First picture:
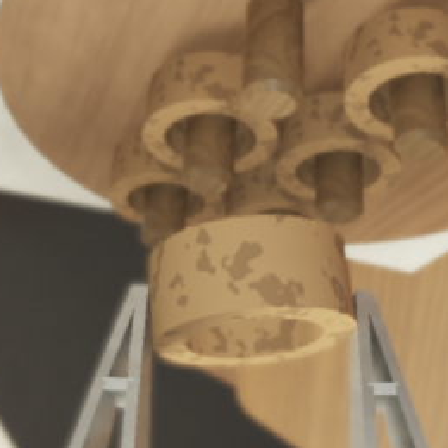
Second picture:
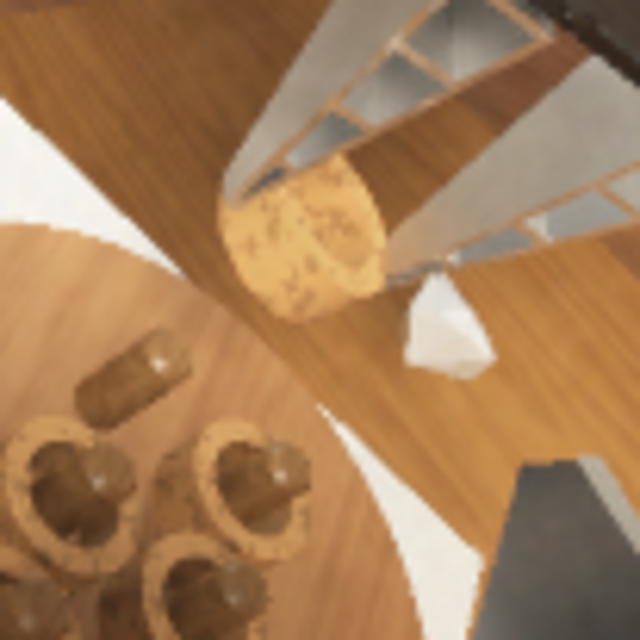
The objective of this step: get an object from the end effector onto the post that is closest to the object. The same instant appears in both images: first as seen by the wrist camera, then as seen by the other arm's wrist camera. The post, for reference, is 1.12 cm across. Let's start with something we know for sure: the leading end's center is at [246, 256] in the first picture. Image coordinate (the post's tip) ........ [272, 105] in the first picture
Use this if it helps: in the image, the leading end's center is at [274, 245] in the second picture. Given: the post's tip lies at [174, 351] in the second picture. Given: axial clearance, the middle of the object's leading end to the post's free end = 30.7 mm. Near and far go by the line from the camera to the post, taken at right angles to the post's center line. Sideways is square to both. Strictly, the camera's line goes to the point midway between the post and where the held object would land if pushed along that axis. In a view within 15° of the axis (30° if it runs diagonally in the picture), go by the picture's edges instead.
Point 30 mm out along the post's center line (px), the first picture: [269, 262]
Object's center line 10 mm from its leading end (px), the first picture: [253, 320]
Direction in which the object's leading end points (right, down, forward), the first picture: [-0.13, -0.95, 0.30]
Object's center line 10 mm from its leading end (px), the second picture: [320, 220]
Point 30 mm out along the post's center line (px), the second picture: [287, 272]
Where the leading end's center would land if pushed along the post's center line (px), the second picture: [159, 327]
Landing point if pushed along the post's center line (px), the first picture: [252, 92]
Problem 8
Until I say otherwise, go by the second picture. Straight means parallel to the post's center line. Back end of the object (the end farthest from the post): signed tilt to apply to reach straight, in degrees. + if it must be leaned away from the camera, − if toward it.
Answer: -3°
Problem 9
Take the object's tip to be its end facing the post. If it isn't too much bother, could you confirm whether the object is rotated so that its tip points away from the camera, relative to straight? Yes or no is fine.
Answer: No
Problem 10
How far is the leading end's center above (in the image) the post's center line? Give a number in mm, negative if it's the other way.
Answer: 5.0
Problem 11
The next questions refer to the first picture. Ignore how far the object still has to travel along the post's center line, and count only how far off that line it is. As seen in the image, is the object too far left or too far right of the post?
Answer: Too far left
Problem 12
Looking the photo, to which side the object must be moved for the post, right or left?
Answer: Right
